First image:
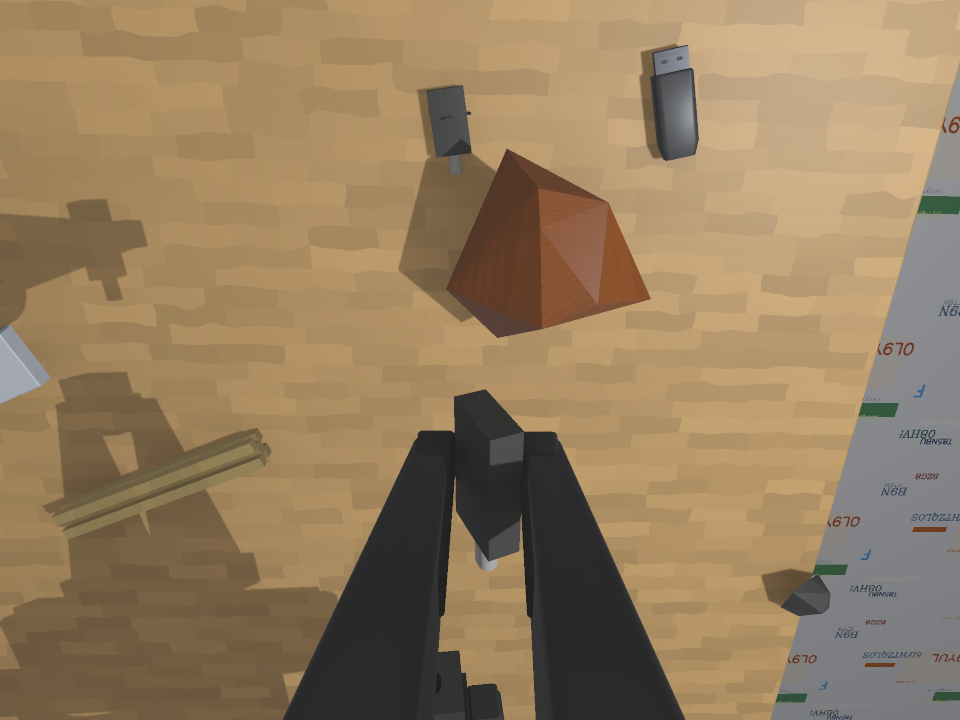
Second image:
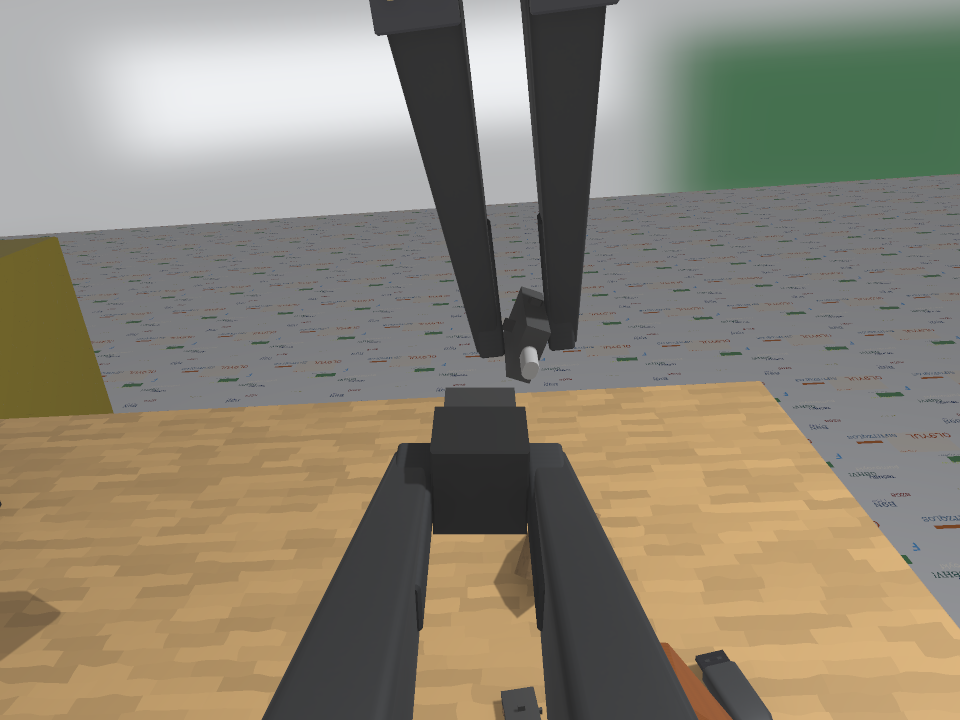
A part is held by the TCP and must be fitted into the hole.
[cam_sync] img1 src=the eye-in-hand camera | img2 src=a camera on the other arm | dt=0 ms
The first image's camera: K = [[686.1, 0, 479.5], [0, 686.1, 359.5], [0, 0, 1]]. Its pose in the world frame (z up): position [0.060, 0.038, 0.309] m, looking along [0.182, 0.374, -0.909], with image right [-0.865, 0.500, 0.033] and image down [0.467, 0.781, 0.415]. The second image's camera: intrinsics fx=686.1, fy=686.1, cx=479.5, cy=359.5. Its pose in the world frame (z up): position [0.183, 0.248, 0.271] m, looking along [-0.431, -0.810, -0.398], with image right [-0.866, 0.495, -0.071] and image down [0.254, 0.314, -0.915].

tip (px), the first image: (486, 561)
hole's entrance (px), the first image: (430, 682)
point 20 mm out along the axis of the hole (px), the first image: (427, 615)
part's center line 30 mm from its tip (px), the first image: (487, 436)
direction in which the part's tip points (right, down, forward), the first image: [0.00, 0.88, 0.47]
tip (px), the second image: (530, 370)
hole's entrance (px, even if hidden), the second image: (479, 419)
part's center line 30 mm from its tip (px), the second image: (523, 320)
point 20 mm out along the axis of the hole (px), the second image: (479, 372)
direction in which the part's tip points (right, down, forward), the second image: [0.00, 0.46, -0.89]
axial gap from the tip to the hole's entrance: 29 mm
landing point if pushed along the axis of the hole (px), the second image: (539, 437)
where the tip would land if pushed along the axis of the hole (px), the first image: (485, 660)
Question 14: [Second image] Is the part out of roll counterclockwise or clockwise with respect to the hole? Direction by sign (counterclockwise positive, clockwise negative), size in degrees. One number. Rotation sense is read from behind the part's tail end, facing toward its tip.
19
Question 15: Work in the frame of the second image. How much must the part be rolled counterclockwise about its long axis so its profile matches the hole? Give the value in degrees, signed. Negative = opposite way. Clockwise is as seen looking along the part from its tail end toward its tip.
-19
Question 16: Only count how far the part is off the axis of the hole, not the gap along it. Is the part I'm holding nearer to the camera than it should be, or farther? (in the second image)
It's farther than it should be.
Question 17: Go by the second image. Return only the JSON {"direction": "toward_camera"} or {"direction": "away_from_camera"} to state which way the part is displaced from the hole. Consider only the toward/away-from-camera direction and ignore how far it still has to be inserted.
{"direction": "away_from_camera"}
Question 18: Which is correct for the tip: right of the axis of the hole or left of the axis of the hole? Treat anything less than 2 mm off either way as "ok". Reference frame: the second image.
right
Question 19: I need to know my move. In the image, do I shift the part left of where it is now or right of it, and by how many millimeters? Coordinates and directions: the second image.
Left of it, 12 mm
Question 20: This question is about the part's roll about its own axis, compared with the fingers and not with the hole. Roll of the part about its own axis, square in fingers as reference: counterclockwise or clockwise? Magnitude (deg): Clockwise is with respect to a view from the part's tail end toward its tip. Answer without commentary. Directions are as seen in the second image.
counterclockwise, 26°
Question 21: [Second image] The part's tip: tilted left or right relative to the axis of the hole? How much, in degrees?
0°
